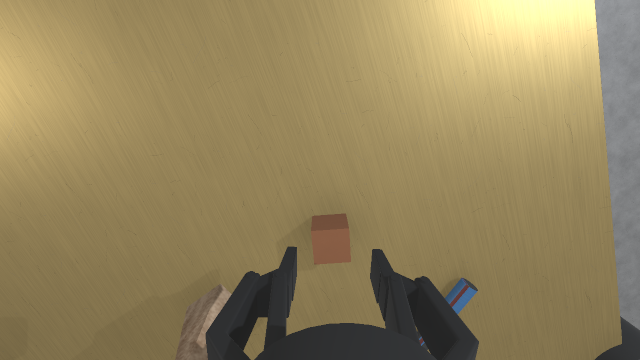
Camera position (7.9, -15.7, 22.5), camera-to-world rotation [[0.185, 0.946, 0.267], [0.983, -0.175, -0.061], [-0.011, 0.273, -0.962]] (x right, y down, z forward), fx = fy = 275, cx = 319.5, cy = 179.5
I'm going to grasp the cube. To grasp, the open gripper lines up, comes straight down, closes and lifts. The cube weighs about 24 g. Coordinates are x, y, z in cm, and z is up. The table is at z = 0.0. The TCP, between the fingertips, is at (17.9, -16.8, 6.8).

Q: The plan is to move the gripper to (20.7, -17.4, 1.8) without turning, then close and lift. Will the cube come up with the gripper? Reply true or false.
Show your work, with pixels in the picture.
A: Open fingertips: (302, 258) and (358, 259)
Their height above the table: 1.8 cm
Way in: clear.
The fingers overlap it by 1.2 cm from their tips.
Width at the pads: 2.9 cm
Once gripped, the pads press on it head-on.
Weight: about 24 g
Center of mass: (330, 237), 1.3 cm horizontally from the middle of where it's gripped
The pads can hold that.
Answer: true

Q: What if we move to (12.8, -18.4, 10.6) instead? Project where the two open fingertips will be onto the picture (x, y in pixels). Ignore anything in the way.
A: (234, 217) and (336, 220)

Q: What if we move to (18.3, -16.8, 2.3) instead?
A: (303, 234) and (362, 236)

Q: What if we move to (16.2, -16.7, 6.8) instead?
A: (292, 236) and (368, 239)

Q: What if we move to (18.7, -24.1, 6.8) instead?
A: (193, 288) and (264, 290)

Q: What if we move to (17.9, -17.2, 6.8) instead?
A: (291, 262) and (365, 264)

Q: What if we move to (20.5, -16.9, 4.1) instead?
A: (305, 271) and (368, 273)

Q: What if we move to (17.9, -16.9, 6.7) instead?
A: (295, 260) and (369, 262)

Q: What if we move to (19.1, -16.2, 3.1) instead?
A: (312, 246) and (372, 248)
